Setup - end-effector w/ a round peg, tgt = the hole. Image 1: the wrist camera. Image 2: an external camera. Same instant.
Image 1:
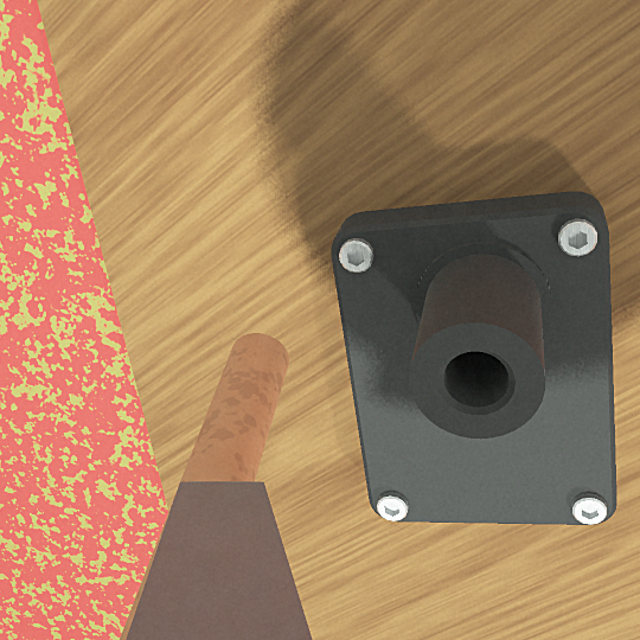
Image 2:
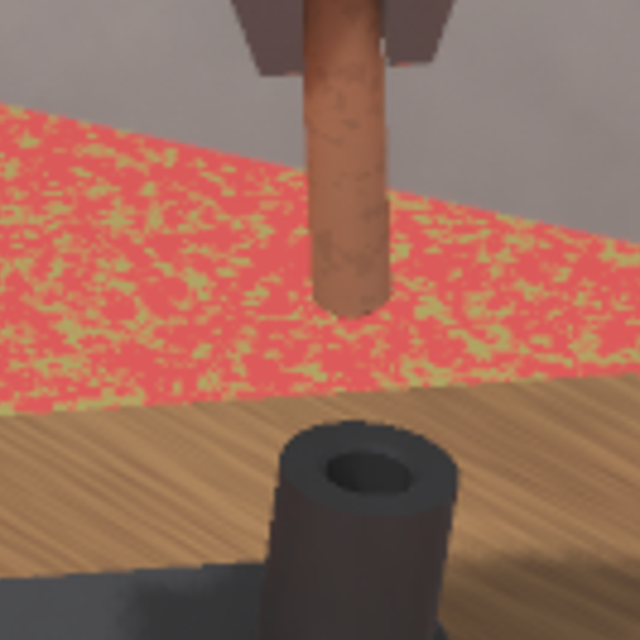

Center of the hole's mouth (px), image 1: (475, 382)
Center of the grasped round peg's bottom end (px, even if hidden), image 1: (261, 352)
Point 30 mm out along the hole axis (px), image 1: (467, 488)
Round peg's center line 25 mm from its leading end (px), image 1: (227, 452)
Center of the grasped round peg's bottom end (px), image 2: (352, 302)
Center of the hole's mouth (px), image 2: (369, 467)
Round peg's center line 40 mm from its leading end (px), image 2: (341, 34)
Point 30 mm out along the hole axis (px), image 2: (402, 256)
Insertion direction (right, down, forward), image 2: [0.00, 0.83, 0.55]
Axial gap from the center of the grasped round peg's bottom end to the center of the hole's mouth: 0.0026 m
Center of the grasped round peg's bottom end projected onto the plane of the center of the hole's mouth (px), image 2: (349, 319)
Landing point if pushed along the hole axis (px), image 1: (265, 345)

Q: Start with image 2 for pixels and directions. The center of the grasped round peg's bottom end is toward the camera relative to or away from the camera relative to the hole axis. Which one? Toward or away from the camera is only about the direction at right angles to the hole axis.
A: Away

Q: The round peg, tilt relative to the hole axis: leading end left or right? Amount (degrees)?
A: Right, 9 degrees

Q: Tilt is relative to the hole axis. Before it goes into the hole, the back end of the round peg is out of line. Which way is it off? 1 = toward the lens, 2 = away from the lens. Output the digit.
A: 1

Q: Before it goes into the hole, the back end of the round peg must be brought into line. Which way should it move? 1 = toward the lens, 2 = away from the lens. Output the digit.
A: 2
